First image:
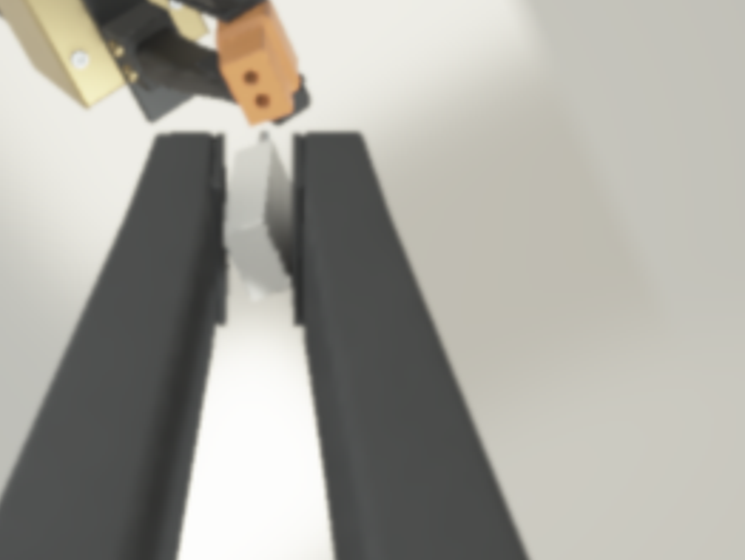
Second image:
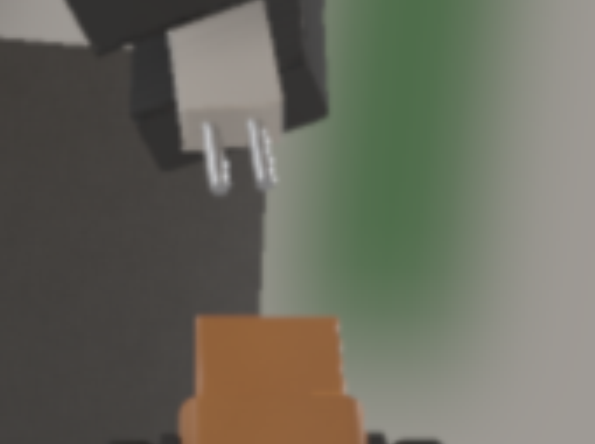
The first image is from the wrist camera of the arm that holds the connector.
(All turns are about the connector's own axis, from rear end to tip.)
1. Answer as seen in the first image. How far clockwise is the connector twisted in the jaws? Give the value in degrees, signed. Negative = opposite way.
-21
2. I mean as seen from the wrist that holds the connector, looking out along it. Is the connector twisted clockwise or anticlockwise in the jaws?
anticlockwise
